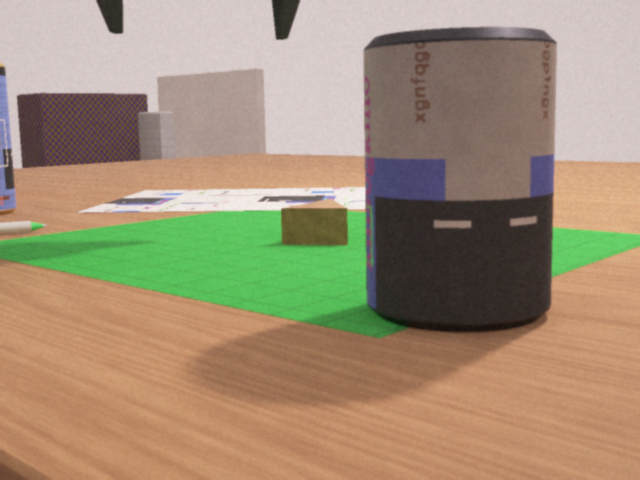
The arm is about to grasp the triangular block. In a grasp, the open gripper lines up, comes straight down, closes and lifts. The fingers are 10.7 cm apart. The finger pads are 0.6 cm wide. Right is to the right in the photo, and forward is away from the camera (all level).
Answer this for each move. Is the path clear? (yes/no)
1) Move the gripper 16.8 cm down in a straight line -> no
